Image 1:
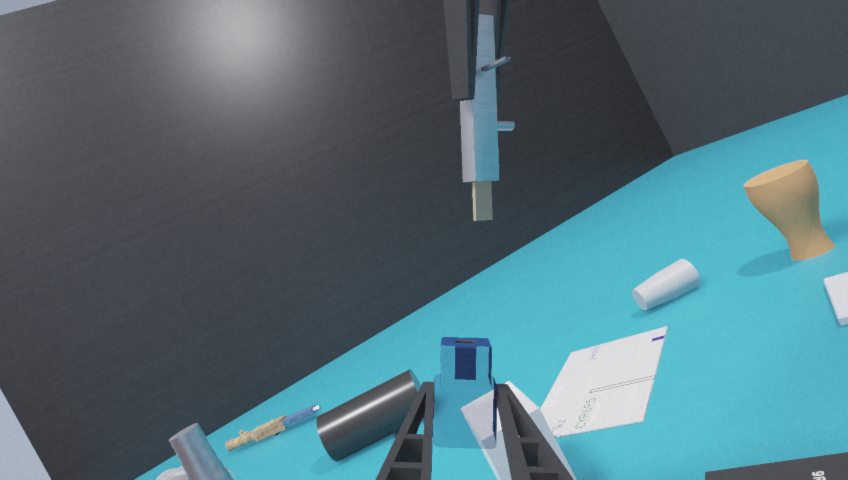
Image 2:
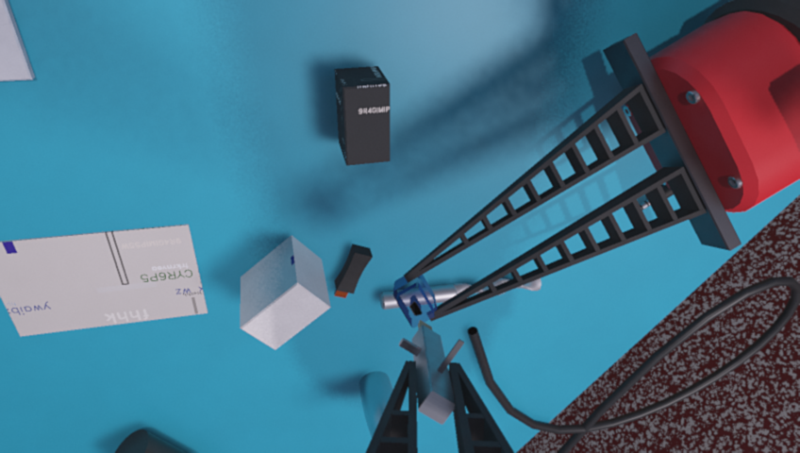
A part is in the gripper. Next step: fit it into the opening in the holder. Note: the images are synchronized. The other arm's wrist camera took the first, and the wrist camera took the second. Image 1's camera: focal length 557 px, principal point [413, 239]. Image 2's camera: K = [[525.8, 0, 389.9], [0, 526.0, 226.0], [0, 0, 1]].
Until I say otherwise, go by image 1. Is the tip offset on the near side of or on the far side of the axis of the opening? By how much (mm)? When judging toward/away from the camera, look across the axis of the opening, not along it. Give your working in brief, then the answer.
Image 1: tip at [482, 220], opening at [465, 341]
Image 2: tip at [424, 325], opening at [415, 309]
Let g be the gap along the axis, d the offset away from image 1's camera, and s the offset to the right in image 1
s ≈ 3.4 mm
In image 1 it looks 28.0 mm out along the axis: 0.97 g + 0.24 d = 28.0
In image 2 it looks 2.4 mm across the axis (right is positive): -0.92 d - 0.4 s = 2.4
Solving: g = 29.9 mm, d = -4.1 mm
Answer: 4.1 mm to the near side
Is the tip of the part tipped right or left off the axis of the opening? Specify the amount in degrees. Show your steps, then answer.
Tip at [482, 220]
30 mm back along its center line: [477, 90]
If it were straight, that would be at [484, 89]
The difference has a component of 7.3 px left
At about 4.37 px/mm, that's 7.3 / 4.37 = 1.7 mm
Its rear end leans asin(1.7 / 30) = 3° that way, so its tip points right
Answer: 3° right
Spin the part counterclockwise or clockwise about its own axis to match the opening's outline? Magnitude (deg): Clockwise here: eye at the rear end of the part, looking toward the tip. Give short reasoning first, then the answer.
Across its tip, its midline runs from [474, 220] to [490, 219]
Matched to the opening, that would run from [472, 220] to [491, 219]
So it's rolled about 27° counterclockwise
Answer: 27° clockwise
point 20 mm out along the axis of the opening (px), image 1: [467, 260]
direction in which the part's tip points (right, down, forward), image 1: [0.04, 1.00, 0.06]
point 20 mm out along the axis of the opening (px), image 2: [416, 328]
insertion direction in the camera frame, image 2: [0.03, -0.17, 0.99]
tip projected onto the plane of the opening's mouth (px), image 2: [421, 296]
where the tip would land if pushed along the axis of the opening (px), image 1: [479, 346]
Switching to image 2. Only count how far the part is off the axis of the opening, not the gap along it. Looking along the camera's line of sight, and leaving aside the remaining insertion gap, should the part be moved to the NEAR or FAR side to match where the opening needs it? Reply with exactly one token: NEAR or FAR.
FAR
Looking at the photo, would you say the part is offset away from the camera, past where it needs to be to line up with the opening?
No
